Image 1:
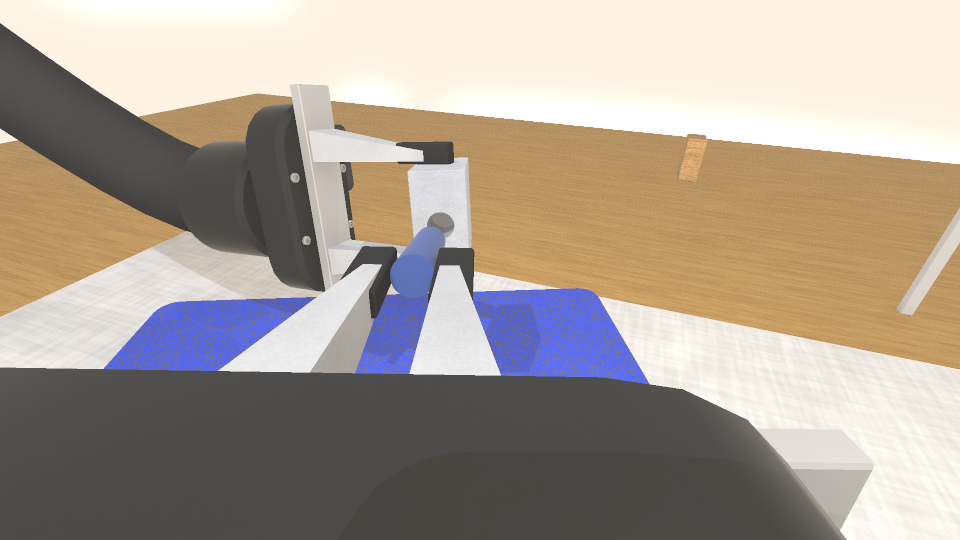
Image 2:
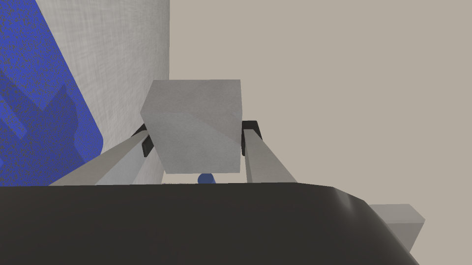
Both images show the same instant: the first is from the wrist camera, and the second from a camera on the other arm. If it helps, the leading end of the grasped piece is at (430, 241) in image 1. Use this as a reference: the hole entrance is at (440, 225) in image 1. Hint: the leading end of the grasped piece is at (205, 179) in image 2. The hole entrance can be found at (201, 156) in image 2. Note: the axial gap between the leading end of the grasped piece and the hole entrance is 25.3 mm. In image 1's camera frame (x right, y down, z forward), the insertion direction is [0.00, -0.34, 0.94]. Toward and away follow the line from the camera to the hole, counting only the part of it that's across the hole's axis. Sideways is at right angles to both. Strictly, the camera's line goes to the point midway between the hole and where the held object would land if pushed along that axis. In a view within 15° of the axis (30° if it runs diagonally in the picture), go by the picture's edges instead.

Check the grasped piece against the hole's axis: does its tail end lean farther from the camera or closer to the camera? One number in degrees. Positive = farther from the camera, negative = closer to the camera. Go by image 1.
-8
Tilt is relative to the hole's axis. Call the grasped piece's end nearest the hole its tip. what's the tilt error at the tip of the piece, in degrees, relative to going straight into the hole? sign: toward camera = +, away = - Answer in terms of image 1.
-8°
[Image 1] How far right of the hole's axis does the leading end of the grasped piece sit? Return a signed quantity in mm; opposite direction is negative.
-1.9
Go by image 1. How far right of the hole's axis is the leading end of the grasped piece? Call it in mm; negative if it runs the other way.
-1.9
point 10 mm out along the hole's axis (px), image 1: (438, 231)
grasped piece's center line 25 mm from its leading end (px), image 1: (424, 252)
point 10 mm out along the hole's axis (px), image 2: (203, 165)
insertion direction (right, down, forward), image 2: [0.01, -0.67, -0.74]
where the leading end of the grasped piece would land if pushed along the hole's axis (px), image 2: (201, 159)
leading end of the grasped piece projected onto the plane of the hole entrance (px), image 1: (436, 225)
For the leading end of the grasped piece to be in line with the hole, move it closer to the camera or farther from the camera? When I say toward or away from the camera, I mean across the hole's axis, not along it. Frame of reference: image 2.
farther
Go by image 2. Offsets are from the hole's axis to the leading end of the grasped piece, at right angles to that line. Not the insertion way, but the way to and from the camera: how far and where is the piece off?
1.9 mm too close to the camera
